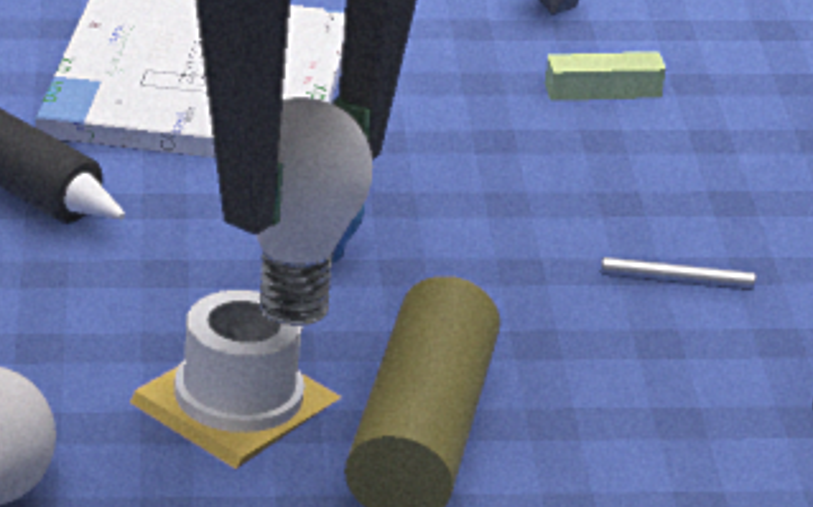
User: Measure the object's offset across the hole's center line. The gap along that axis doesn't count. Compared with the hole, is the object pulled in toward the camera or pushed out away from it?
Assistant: Pulled in
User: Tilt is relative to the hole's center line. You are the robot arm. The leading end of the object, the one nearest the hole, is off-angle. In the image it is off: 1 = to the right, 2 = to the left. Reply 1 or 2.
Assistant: 1
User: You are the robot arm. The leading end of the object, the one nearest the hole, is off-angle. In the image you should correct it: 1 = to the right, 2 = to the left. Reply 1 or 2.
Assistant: 2
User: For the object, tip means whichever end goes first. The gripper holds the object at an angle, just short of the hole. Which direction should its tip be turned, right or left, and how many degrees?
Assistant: Left, 2 degrees
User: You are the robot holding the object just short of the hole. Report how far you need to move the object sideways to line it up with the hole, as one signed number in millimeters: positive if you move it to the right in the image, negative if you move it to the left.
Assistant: -11.7 mm
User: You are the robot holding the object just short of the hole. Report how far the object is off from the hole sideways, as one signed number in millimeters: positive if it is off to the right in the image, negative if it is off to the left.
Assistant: +11.7 mm
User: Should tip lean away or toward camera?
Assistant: away
